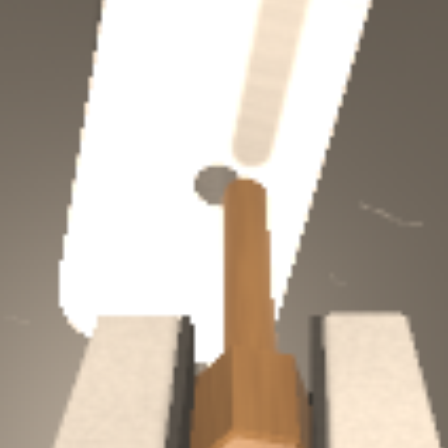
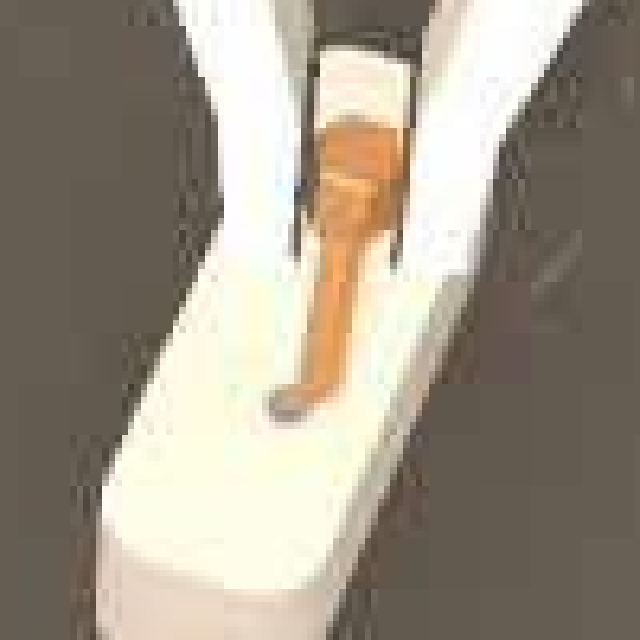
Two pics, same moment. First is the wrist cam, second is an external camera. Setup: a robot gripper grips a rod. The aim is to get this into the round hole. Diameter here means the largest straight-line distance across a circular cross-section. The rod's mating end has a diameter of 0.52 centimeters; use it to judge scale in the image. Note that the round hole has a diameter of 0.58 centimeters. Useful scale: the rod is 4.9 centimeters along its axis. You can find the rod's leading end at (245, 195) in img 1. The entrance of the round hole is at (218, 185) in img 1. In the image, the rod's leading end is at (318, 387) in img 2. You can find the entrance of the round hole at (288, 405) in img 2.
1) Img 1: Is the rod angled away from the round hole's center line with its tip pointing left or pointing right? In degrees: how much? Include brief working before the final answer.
Tip at (245, 195)
30 mm back along its center line: (249, 345)
If it were straight, that would be at (240, 350)
The difference has a component of 8.8 px right
At about 10.28 px/mm, that's 8.8 / 10.28 = 0.9 mm
Its tail end leans asin(0.9 / 30) = 2° that way, so its tip points left
Final answer: 2 deg left

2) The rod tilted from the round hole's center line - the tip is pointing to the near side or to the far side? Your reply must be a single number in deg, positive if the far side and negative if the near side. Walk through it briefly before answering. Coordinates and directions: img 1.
If it were straight, the rod would be seen about 30° from end-on
It's seen about 29° from end-on
Its tail end leans 30 - 29 = 1° to the near side, so its tip points to the far side
Final answer: +1

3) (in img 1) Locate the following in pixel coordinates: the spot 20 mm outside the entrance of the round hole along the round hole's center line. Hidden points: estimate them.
(211, 278)

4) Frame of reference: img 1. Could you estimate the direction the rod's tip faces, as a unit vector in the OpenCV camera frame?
[-0.04, -0.58, 0.82]

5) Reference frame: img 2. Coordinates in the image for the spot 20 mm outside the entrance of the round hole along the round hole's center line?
(298, 315)

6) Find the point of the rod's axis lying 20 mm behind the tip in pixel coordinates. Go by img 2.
(334, 294)

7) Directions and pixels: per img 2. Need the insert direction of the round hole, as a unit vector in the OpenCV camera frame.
[0.04, 0.56, 0.83]

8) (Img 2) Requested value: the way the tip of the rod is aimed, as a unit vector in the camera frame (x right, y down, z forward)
[0.01, 0.57, 0.82]

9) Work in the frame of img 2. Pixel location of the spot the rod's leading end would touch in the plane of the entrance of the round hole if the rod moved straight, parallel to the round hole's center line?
(316, 403)

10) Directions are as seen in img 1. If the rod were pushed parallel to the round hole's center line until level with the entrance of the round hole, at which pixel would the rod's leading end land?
(245, 180)

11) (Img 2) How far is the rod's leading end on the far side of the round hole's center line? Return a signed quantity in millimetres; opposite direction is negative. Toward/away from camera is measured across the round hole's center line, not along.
+0.7
